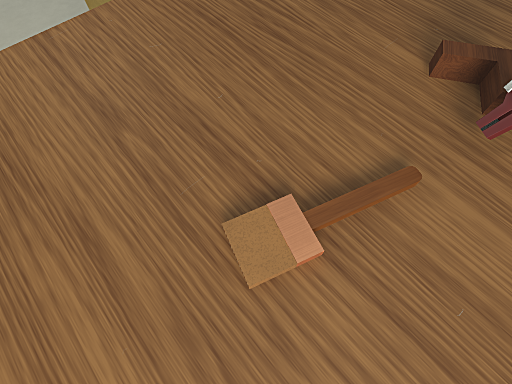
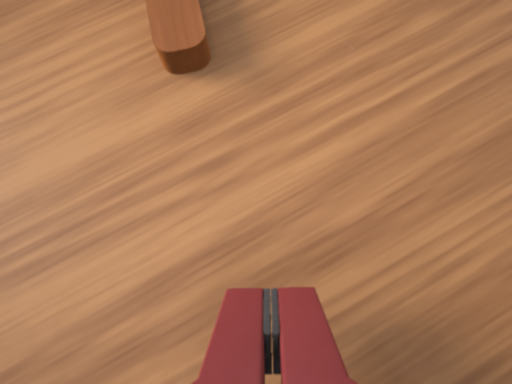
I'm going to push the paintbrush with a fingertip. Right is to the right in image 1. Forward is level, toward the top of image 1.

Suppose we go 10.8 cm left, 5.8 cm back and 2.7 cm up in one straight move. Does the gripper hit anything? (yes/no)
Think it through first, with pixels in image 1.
Path of the gripper's tip: [482, 131] to [399, 165]
Height above the table: 1.7 cm to 4.4 cm
Nothing is in the way.
Answer: no
